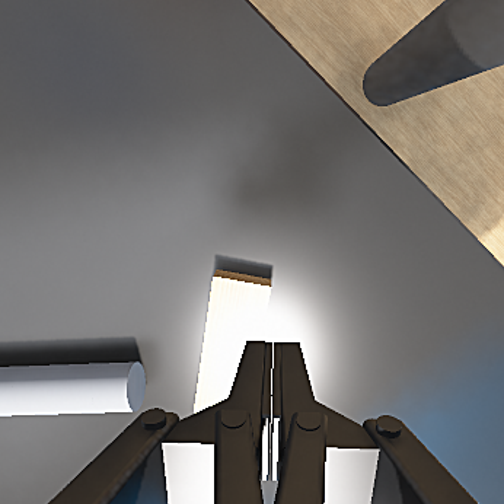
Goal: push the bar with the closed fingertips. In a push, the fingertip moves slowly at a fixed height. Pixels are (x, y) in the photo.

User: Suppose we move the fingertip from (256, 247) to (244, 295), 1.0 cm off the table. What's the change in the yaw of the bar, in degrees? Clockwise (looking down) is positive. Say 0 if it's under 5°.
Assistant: 0
